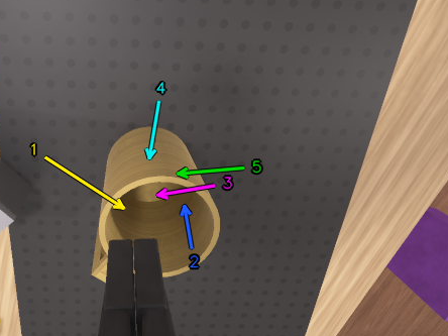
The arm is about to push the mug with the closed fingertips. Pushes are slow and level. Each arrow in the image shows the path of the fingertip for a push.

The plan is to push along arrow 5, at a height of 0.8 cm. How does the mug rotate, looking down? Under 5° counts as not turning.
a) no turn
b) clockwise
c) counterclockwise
a
